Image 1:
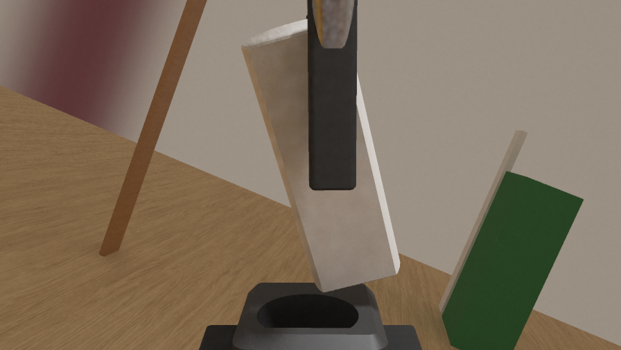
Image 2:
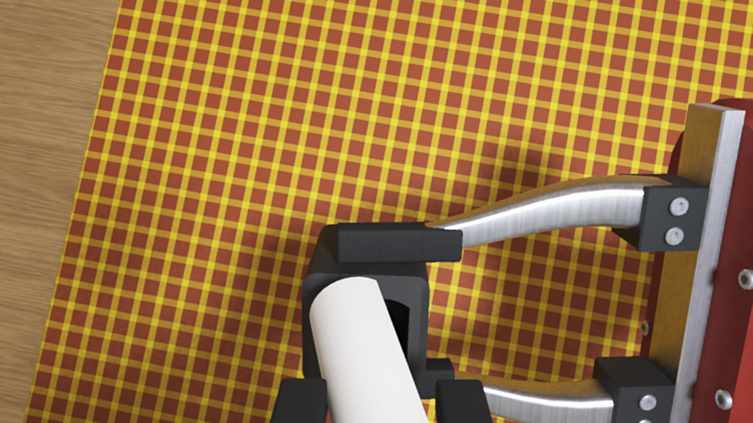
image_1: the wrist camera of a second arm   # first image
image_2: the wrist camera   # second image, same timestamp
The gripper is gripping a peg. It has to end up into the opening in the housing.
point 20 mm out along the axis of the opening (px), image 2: (380, 381)
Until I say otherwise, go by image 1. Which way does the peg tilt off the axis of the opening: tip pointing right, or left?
right
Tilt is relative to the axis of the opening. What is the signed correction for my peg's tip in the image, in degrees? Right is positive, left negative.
-14.1°
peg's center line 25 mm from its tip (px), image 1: (330, 174)
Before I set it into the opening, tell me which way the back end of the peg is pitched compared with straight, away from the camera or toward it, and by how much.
Toward the camera by 15.6°
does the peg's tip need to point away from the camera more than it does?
no
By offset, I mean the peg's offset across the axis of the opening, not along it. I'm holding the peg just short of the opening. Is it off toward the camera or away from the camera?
It's off away from the camera.
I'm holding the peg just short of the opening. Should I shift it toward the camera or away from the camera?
I should shift it toward the camera.
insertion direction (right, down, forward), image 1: [0.00, 0.99, 0.16]
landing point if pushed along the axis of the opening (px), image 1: (356, 300)
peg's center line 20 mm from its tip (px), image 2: (369, 370)
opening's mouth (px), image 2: (381, 338)
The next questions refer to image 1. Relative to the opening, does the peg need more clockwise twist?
Yes.
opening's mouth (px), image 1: (307, 313)
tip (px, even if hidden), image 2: (351, 310)
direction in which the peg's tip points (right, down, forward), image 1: [0.25, 0.88, 0.40]
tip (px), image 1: (356, 270)
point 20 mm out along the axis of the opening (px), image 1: (307, 224)
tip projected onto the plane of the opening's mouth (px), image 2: (353, 297)
